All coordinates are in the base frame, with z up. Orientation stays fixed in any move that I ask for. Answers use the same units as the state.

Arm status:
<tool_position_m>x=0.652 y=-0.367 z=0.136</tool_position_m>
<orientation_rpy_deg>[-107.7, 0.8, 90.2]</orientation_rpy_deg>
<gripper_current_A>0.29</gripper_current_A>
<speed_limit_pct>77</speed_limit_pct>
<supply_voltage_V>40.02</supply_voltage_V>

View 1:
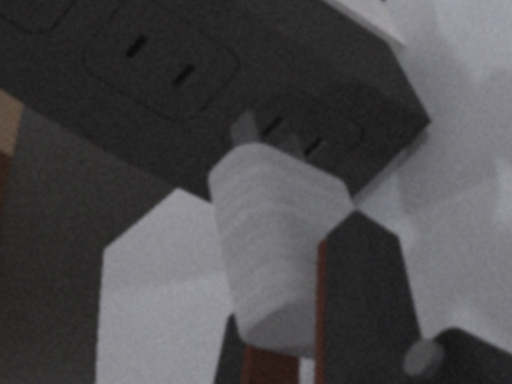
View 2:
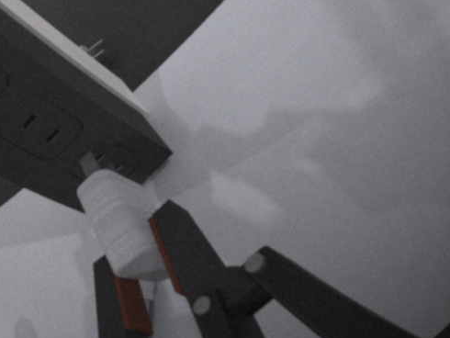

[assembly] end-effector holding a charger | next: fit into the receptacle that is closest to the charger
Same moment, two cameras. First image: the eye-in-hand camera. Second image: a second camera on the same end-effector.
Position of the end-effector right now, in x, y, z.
x=0.652 y=-0.367 z=0.136
